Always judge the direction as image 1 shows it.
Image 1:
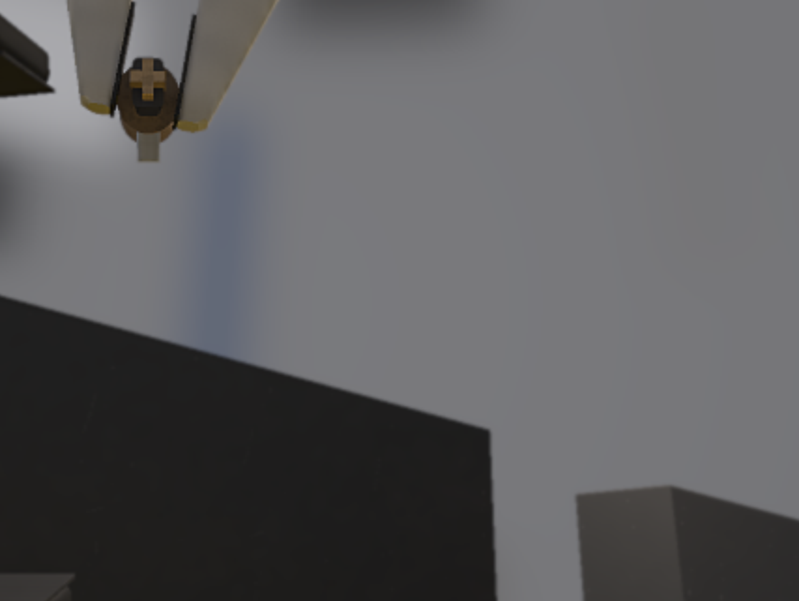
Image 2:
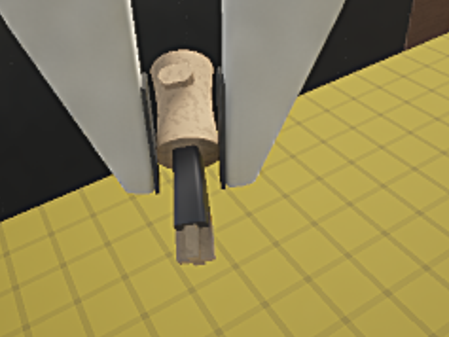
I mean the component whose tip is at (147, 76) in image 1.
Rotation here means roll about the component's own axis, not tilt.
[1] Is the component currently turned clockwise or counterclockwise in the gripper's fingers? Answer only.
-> Counterclockwise
